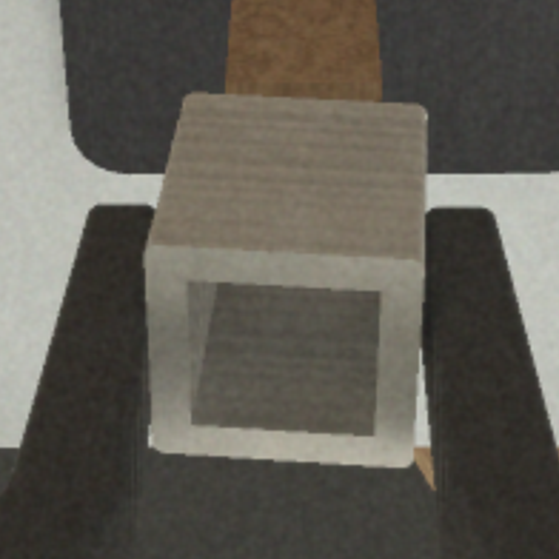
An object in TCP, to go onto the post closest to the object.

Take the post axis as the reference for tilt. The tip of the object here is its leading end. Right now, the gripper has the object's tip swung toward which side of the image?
Right
